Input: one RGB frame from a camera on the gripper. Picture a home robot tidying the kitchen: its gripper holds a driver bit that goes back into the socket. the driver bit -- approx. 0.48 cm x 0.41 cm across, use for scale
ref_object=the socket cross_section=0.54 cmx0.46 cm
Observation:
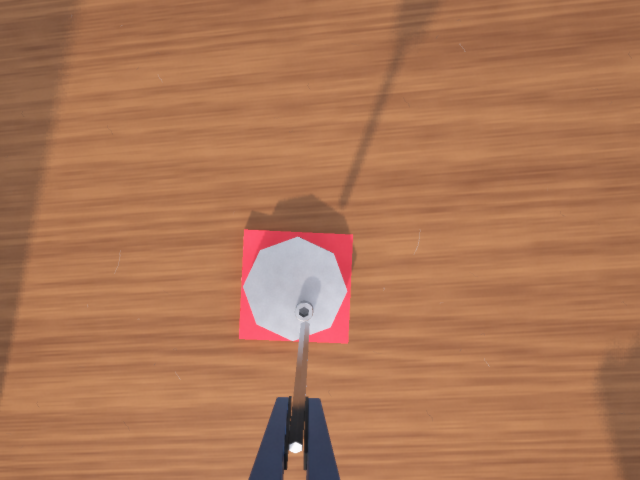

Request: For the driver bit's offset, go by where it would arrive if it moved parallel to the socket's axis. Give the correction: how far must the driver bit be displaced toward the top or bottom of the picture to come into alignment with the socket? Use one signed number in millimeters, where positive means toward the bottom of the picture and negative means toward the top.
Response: -3.5 mm
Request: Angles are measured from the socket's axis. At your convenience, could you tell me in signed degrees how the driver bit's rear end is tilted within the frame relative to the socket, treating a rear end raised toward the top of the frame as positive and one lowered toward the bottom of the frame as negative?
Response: -19°
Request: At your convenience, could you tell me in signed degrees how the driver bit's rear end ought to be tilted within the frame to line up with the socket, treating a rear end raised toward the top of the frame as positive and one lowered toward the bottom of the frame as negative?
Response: +19°
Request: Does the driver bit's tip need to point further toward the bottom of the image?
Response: Yes
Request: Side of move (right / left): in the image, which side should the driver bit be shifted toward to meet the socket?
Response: Left
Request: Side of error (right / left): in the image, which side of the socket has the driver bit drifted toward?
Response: Right
